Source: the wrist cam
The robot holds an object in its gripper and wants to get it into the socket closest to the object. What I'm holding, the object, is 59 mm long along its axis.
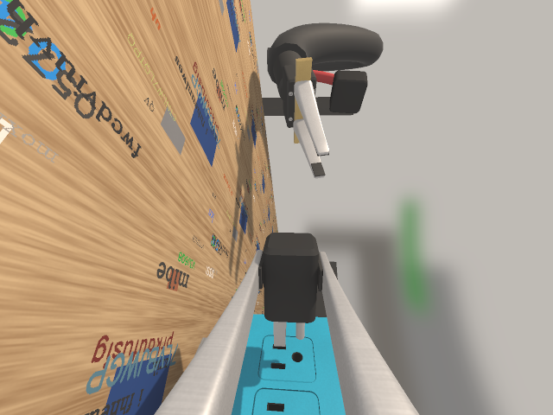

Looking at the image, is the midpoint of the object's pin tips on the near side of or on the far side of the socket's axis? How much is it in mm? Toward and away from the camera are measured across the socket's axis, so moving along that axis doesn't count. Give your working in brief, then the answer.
Tip at (289, 336), socket at (287, 356)
Gap along the axis ≈ 18.4 mm
Pushed straight in, it lands at (289, 361)
Its miss has a component of 5.2 px to the near side
Scale that way ≈ 1.55 px/mm
Offset = 5.2 / 1.55 = 3.4 mm
Answer: 3.4 mm to the near side

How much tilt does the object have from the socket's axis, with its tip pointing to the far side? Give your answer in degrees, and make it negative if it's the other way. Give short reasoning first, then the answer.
If it were straight, the object would be seen about 44° from end-on
It's seen about 44° from end-on
Its rear end leans 44 - 44 = 0°
Answer: 0

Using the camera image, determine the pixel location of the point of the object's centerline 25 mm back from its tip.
(290, 298)

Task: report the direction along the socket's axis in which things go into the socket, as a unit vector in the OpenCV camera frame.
[0.00, 0.96, 0.28]

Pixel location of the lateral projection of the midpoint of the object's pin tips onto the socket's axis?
(287, 331)
